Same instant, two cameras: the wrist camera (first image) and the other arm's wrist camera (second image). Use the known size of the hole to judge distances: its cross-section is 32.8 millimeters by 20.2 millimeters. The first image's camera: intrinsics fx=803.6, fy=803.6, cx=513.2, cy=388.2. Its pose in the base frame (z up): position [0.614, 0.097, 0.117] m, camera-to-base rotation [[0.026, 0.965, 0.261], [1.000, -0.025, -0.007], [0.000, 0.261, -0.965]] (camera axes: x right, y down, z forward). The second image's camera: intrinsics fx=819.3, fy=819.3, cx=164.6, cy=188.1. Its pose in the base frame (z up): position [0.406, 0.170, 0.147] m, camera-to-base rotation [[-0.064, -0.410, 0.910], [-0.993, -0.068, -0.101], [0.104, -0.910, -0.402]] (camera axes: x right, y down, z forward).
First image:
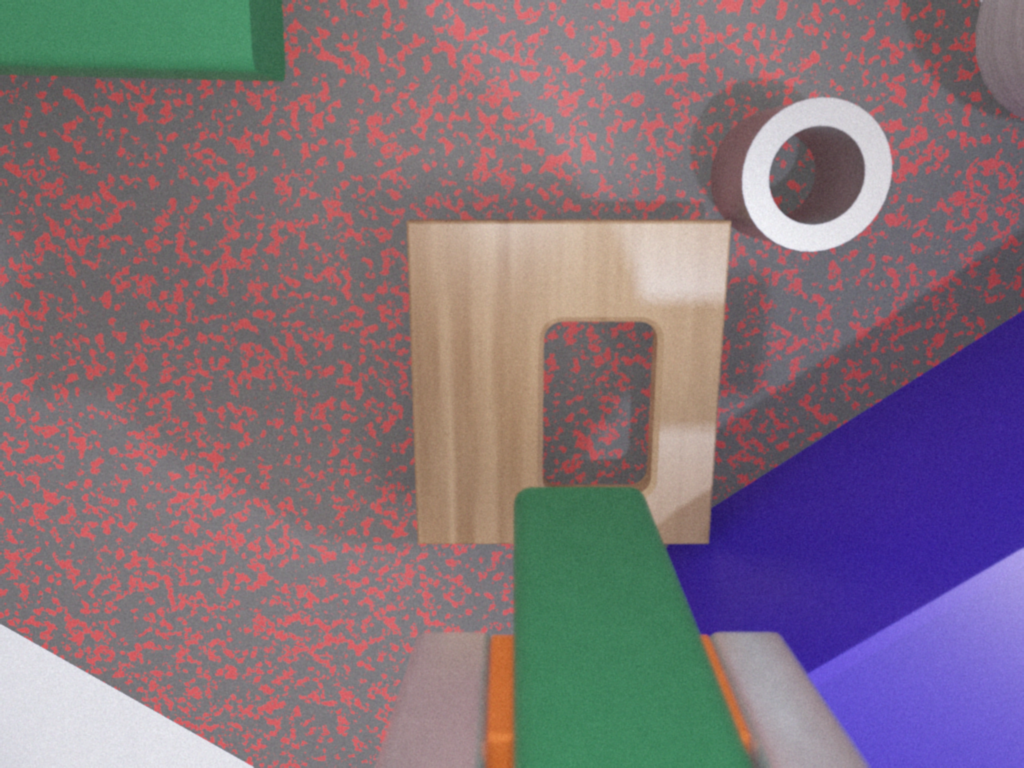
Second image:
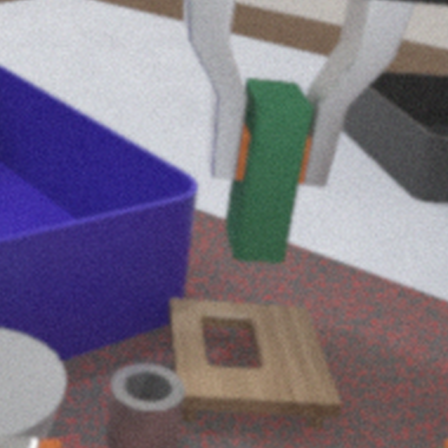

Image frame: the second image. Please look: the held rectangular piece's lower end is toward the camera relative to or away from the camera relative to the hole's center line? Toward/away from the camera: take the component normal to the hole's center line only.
away
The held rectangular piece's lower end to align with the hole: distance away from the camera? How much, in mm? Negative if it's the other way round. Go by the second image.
-18
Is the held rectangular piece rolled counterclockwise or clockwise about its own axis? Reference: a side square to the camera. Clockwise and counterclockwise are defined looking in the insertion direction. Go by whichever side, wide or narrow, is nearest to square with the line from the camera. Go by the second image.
counterclockwise
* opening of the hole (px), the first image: (599, 412)
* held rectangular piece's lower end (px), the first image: (578, 586)
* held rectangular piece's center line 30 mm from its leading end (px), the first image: (598, 720)
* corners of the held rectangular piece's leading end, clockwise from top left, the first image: (513, 486), (647, 486), (638, 679), (513, 679)
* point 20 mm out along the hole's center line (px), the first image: (612, 449)
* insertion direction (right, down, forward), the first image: [0.00, -0.26, 0.97]
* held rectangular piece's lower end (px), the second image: (253, 241)
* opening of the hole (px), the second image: (231, 339)
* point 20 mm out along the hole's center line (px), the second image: (238, 292)
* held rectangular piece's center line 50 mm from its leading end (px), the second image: (274, 114)
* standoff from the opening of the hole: 32 mm
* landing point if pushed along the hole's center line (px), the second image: (241, 315)
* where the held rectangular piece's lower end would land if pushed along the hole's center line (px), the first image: (564, 500)
